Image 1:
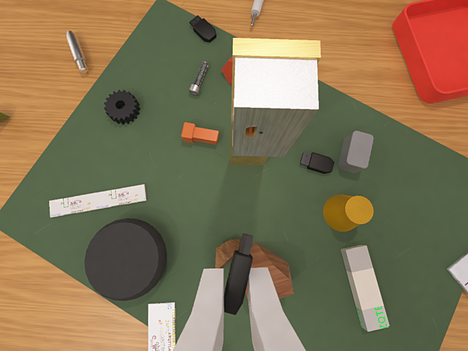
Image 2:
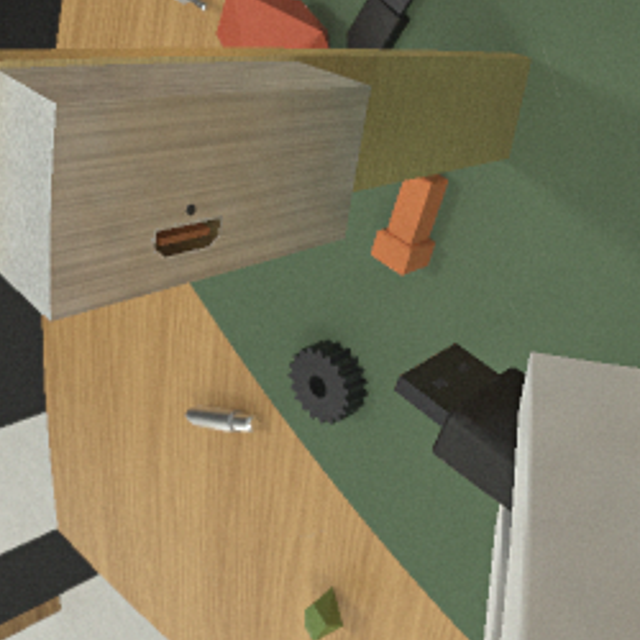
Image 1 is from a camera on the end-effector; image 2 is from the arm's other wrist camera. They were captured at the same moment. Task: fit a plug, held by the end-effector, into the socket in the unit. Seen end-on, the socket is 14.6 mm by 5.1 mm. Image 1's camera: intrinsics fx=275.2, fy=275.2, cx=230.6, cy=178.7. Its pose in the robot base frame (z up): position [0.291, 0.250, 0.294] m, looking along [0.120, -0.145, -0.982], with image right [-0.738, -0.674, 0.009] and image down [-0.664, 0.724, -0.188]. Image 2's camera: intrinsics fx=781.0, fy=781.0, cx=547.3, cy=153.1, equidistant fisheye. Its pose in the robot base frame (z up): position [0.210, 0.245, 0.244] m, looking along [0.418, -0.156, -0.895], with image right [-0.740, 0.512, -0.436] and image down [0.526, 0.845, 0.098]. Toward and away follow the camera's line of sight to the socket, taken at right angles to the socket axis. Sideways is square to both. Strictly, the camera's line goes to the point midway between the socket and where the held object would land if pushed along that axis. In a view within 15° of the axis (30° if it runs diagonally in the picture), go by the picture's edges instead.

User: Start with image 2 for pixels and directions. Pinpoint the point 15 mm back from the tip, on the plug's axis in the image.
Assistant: x=508, y=432

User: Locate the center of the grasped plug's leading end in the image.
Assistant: x=422, y=369

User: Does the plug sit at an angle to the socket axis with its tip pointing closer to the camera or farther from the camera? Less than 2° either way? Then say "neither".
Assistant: Closer

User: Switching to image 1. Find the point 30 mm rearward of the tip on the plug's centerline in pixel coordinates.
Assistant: x=232, y=299

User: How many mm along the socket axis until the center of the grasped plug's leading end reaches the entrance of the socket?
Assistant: 51 mm

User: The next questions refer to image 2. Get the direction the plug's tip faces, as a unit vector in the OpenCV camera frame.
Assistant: [-0.81, -0.49, 0.33]

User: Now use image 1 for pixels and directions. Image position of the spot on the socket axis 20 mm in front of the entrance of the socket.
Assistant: x=249, y=170

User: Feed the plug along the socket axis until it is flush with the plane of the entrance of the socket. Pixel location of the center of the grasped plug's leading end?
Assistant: x=249, y=132

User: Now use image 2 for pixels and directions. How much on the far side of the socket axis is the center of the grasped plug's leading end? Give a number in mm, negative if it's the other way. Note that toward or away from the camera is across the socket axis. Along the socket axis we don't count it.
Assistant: 1

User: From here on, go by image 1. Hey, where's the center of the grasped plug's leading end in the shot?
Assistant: x=247, y=234

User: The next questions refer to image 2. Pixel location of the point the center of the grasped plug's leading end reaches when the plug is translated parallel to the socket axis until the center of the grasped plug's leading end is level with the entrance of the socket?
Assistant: x=191, y=240

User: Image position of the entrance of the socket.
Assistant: x=188, y=238

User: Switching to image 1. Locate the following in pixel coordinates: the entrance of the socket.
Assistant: x=250, y=131

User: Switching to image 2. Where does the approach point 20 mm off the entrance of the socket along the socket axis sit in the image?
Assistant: x=264, y=283

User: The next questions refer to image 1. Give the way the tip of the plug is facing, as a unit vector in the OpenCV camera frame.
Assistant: [0.24, -0.96, 0.17]
